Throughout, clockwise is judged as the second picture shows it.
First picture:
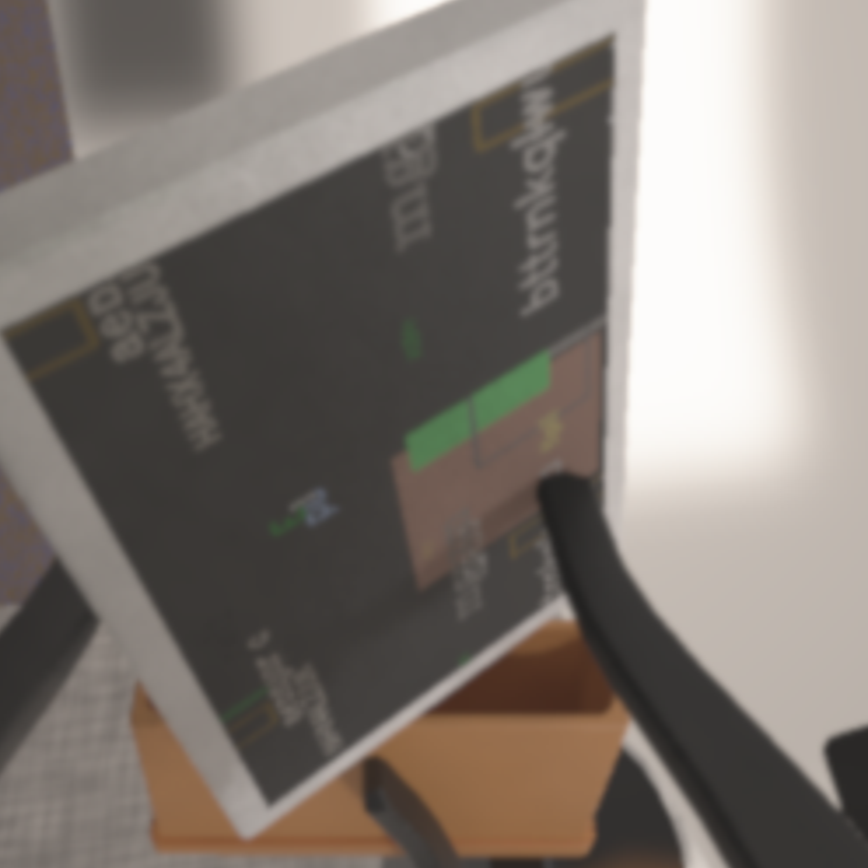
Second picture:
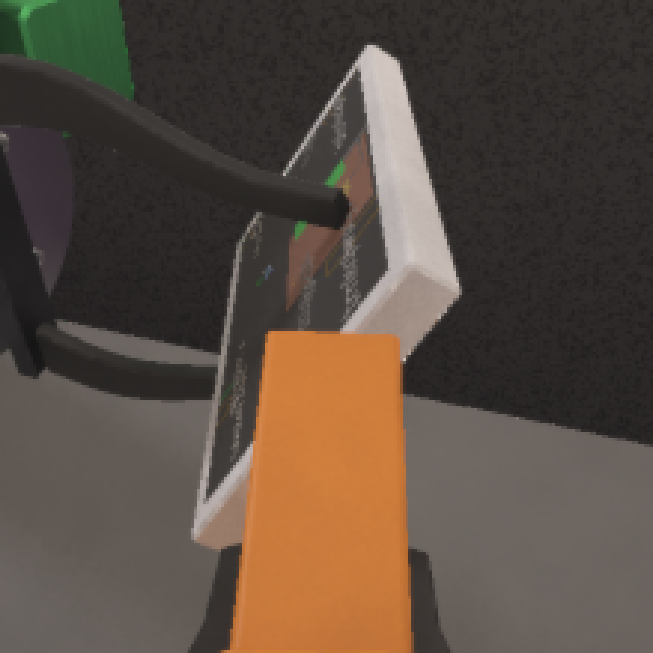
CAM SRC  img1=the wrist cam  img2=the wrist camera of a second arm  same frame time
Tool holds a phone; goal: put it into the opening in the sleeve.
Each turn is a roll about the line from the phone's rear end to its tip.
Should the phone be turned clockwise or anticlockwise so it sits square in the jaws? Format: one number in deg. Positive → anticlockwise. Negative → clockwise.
31
